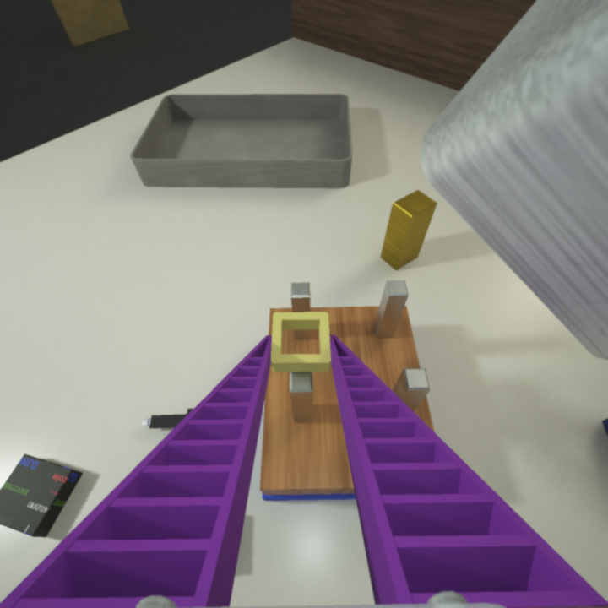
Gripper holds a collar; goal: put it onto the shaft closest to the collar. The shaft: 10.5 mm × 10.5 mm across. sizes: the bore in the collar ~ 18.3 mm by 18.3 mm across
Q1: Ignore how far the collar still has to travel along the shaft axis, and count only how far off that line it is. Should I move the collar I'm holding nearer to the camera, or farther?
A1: I should move it nearer.

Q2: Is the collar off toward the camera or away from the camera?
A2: away from the camera
